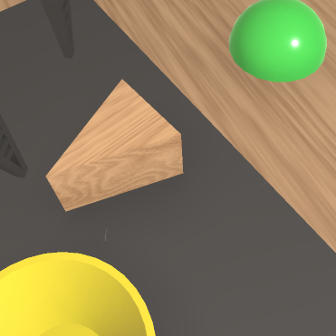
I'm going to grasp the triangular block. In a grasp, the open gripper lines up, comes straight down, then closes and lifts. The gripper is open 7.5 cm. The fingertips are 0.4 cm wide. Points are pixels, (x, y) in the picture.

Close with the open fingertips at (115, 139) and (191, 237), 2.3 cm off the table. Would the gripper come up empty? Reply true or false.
true
